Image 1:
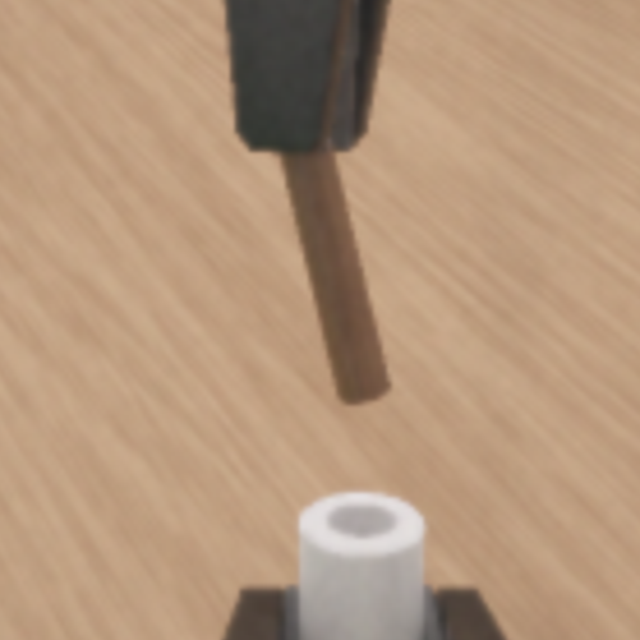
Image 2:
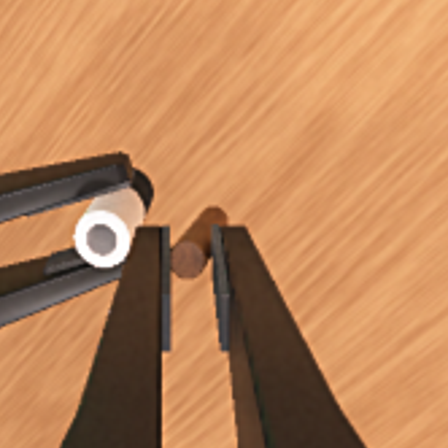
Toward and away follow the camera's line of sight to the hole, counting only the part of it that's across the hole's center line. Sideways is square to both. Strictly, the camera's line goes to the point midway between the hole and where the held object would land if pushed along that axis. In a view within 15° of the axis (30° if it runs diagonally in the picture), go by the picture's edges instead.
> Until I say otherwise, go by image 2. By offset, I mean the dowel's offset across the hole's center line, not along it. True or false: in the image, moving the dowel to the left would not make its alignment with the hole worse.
True
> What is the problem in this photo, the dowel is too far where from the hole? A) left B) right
B
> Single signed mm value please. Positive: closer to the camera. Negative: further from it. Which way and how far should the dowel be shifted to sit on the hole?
-15
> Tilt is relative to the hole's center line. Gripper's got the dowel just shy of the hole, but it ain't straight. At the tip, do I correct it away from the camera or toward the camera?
Toward
